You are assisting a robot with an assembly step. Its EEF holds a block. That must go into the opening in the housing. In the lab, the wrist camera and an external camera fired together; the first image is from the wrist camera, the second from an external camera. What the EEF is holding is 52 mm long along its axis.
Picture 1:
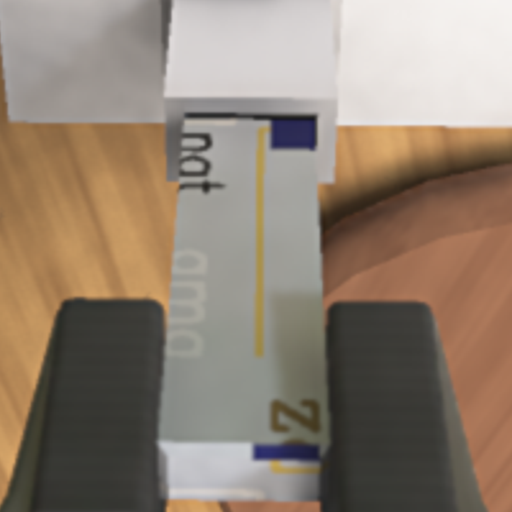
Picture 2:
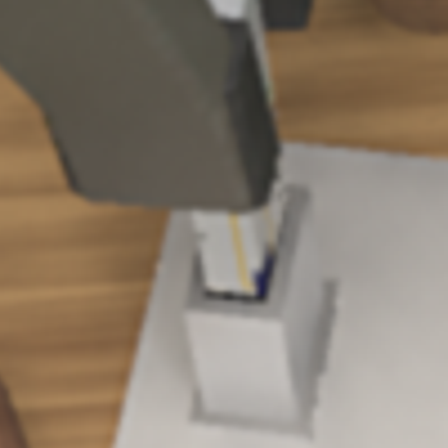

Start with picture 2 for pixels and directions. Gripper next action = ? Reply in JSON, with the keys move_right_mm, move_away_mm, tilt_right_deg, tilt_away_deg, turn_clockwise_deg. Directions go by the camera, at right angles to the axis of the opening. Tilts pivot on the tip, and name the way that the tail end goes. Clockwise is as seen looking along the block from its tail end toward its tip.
{"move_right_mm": -0.2, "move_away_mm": -0.1, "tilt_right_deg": 0, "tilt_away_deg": 0, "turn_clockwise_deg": 0}
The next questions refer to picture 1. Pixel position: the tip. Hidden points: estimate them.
[248, 140]
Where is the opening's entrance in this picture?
[250, 141]
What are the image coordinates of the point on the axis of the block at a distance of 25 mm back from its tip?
[246, 279]
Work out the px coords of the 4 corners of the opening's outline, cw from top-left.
[183, 112], [318, 114], [315, 168], [184, 167]
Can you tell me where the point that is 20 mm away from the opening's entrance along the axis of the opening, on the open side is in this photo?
[250, 248]
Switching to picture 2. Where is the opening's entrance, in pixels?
[247, 247]
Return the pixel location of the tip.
[248, 245]
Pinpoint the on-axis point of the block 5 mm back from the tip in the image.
[244, 225]
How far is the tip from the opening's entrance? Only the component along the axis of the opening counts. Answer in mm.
0 mm
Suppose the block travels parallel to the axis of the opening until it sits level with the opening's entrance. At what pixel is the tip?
[248, 246]
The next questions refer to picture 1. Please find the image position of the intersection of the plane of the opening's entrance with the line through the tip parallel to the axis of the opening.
[248, 140]
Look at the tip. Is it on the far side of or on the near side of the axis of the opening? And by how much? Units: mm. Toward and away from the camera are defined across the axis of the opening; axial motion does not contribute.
0 mm
